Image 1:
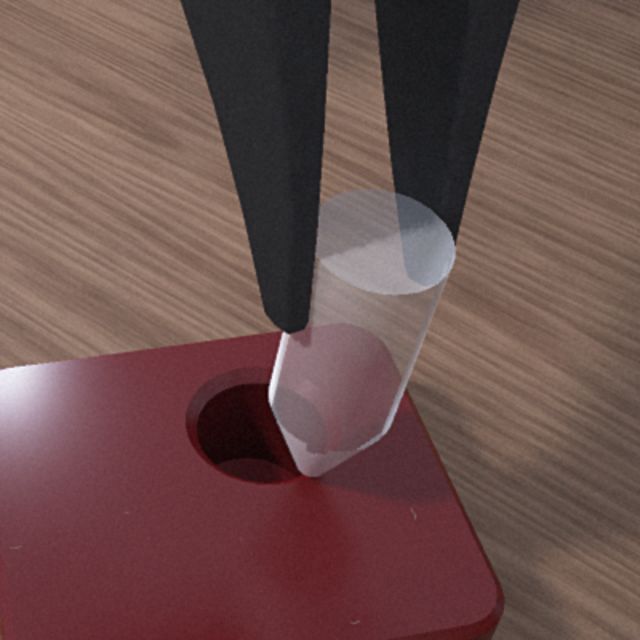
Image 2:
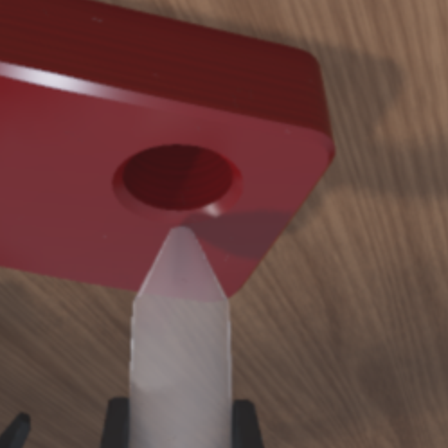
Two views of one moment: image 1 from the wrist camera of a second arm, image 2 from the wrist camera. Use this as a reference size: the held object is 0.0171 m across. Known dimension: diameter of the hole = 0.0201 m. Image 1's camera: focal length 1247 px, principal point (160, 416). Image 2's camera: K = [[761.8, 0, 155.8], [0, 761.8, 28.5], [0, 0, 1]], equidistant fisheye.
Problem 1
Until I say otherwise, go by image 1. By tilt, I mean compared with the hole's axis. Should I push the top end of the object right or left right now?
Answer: Left

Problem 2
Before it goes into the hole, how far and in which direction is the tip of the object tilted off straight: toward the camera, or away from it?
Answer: 3.6° away from the camera

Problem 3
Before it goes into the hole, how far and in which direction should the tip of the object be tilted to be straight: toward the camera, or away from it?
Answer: 3.6° toward the camera

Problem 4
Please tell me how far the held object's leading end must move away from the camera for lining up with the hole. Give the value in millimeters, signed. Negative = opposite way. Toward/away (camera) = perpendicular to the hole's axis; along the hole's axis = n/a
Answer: 8.2

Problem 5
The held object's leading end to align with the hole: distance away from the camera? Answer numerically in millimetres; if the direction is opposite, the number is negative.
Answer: 8.2

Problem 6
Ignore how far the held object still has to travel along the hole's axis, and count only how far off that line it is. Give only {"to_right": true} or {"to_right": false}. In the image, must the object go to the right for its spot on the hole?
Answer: {"to_right": false}

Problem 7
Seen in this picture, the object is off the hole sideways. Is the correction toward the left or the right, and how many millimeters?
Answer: Toward the left, 8.0 mm
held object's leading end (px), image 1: (311, 464)
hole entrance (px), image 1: (263, 423)
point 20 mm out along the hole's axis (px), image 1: (277, 329)
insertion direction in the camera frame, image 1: [-0.03, 0.66, 0.75]
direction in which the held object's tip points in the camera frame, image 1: [-0.08, 0.60, 0.80]
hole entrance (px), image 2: (177, 186)
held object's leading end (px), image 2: (181, 232)
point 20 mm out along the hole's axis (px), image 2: (176, 283)
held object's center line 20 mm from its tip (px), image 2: (181, 329)
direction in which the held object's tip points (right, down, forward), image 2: [0.02, -0.72, 0.70]
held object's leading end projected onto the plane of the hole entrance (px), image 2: (181, 223)
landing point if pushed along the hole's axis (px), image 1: (309, 474)

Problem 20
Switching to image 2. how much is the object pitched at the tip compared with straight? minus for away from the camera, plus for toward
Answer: +5.1°

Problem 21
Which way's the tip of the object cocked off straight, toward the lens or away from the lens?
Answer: Toward
